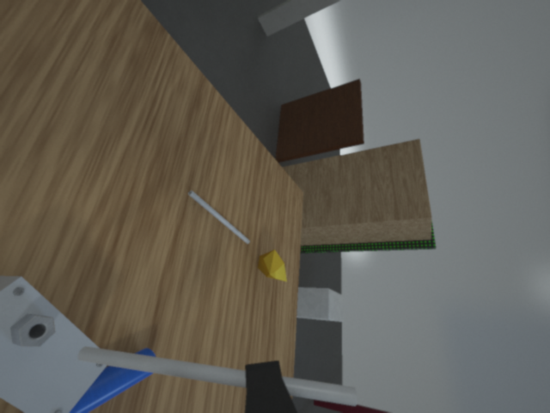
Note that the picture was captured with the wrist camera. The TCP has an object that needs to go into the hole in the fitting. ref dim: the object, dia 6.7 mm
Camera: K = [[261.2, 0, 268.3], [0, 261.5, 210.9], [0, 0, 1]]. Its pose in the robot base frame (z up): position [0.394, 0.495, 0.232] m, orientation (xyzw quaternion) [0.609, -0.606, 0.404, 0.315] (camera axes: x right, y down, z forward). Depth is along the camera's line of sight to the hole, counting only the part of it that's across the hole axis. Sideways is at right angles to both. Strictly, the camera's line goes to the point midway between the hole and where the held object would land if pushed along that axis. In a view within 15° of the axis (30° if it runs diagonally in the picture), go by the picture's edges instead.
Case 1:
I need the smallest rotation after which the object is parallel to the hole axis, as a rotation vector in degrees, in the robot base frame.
[-19, 7, 0]

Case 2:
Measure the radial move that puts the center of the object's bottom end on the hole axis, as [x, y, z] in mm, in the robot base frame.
[13.6, 13.1, 0.0]

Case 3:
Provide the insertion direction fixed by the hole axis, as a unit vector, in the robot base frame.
[0.00, 0.00, -1.00]

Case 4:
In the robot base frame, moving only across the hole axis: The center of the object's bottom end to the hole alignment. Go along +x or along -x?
+x

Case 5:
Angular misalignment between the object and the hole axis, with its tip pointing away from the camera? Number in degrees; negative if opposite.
-19.5

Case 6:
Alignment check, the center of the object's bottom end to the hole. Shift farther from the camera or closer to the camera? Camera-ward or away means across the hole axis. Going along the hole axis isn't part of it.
Closer
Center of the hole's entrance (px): (38, 331)
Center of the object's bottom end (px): (83, 353)
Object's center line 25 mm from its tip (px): (125, 360)
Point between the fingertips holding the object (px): (262, 376)
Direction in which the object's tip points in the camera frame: [-0.98, -0.04, 0.18]
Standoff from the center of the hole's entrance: 17.6 mm
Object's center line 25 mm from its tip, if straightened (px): (110, 361)
